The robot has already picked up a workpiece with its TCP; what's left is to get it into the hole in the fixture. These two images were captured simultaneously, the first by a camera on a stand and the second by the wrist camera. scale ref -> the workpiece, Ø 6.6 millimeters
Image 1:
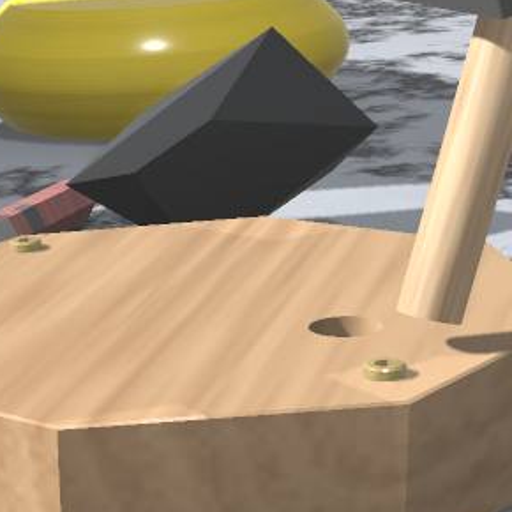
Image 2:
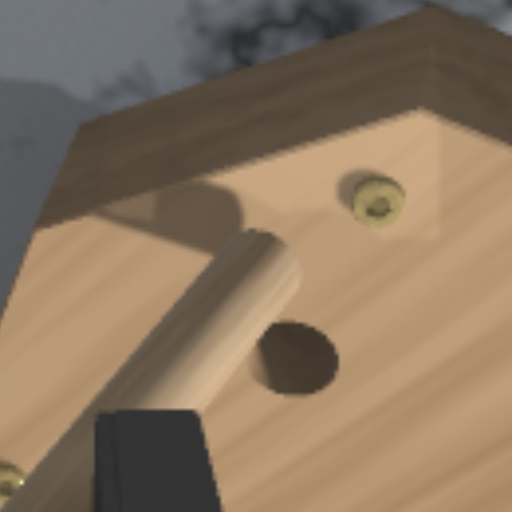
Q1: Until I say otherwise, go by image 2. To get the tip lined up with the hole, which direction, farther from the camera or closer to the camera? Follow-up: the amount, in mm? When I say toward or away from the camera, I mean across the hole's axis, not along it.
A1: farther, 11 mm
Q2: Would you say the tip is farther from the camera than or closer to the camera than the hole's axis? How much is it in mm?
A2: closer, 11 mm
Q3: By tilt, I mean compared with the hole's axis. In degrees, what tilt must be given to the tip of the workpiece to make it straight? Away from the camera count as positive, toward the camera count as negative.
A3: +3°
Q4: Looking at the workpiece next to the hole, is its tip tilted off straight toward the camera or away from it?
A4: Its tip is tilted off toward the camera.
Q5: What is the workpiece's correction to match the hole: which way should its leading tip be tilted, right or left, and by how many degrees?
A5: Left, 16 degrees
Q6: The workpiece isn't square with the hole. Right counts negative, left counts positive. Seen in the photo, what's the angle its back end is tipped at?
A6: 16°
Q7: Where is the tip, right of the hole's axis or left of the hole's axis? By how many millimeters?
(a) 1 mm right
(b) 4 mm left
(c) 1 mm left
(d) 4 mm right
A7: b
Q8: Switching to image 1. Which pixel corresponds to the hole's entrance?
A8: (345, 326)
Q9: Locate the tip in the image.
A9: (428, 316)
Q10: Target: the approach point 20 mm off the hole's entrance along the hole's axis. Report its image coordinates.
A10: (350, 140)
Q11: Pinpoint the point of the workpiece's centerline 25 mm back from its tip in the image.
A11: (499, 66)
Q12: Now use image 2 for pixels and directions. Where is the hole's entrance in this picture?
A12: (291, 359)
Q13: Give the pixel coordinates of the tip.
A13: (262, 265)
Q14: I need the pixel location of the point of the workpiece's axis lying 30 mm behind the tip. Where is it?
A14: (75, 495)
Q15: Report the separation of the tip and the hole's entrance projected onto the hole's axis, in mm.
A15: 3 mm
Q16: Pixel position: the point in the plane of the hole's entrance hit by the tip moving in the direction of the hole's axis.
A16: (268, 241)
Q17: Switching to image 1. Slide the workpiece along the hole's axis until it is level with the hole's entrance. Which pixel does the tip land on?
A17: (427, 348)
